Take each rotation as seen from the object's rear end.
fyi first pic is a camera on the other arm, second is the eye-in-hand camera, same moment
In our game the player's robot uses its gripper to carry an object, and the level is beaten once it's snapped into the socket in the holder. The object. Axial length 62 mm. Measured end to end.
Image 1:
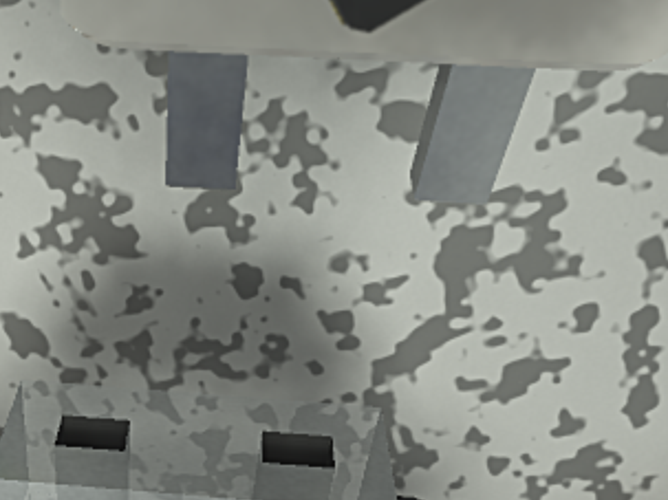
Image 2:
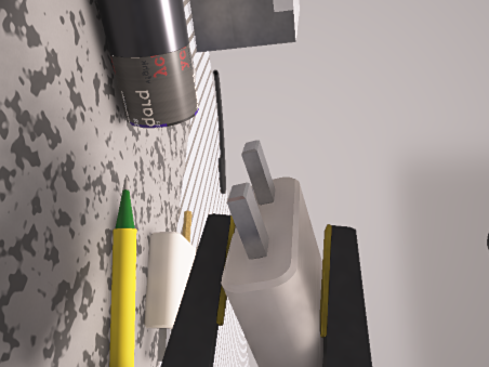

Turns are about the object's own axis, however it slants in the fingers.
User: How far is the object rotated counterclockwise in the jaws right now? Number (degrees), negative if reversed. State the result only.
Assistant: 0
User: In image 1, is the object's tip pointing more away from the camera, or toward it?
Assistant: Away
